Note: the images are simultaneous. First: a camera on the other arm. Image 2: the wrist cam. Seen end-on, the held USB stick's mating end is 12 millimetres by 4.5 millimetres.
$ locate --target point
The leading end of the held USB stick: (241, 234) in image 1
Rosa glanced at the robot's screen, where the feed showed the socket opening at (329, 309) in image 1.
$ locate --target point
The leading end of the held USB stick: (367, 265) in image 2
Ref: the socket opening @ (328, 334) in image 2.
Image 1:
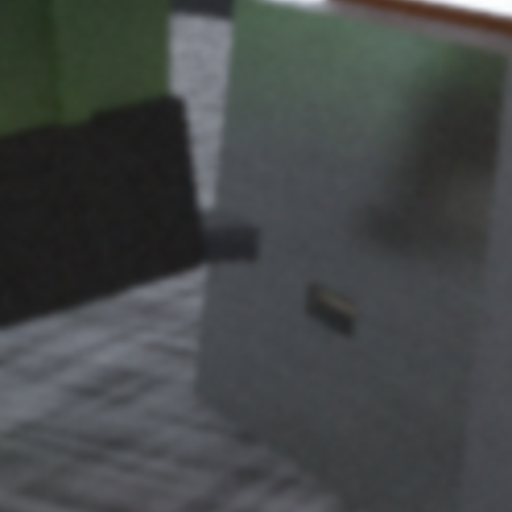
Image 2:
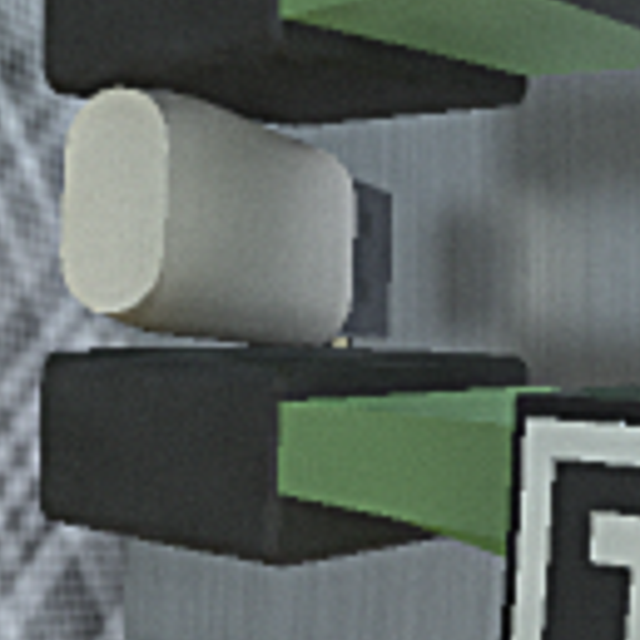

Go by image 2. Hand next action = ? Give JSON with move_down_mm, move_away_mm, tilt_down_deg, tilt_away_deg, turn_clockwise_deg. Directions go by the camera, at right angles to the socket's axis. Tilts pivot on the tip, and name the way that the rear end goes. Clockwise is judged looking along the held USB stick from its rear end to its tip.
{"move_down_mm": 6.0, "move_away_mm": 8.4, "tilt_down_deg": 4, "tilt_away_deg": 0, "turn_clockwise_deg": 0}
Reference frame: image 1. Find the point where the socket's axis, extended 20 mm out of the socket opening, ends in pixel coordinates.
(188, 315)
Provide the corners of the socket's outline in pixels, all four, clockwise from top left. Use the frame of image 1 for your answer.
(308, 278), (356, 303), (352, 340), (304, 314)
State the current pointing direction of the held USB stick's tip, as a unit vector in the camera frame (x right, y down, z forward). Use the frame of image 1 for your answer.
[0.87, 0.09, 0.48]
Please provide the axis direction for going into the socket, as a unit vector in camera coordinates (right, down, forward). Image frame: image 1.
[0.84, 0.09, 0.54]
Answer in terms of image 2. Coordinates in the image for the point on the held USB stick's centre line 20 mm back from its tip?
(258, 236)
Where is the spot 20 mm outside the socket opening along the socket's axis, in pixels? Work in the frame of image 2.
(224, 337)
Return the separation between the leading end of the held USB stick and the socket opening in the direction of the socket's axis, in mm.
10.7
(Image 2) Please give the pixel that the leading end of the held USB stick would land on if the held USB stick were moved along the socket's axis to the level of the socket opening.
(413, 269)
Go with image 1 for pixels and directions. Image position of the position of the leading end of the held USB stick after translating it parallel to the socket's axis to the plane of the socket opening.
(313, 233)
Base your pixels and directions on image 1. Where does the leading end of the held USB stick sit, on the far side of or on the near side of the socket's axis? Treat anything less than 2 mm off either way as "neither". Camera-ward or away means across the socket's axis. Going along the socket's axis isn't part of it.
Far side
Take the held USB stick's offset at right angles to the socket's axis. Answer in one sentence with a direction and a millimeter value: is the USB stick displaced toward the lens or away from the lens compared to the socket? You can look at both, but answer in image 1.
It is displaced 3.6 mm away from the lens.
